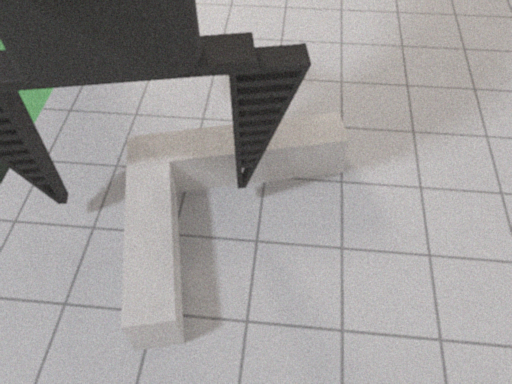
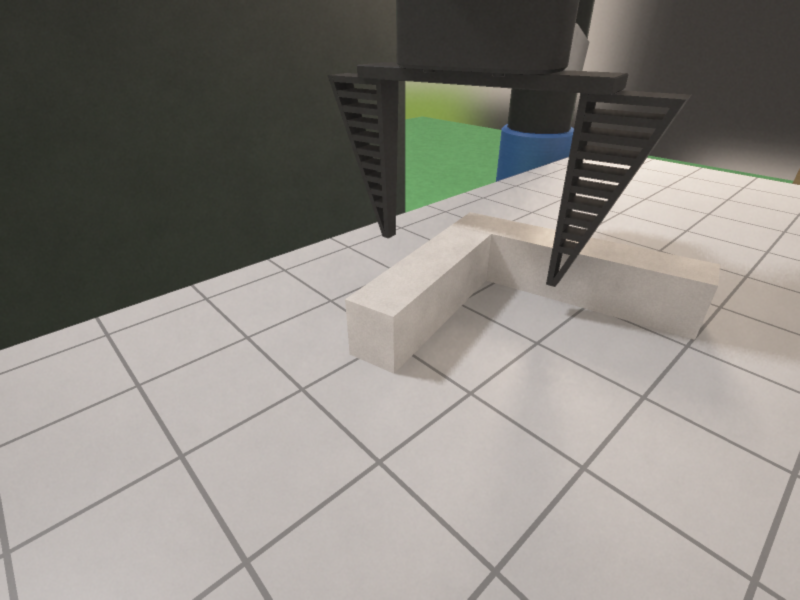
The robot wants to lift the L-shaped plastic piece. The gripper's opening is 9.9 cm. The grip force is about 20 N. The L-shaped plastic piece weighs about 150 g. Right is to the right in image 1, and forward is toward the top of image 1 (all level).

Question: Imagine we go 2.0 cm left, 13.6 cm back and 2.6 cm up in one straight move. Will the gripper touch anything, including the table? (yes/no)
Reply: no
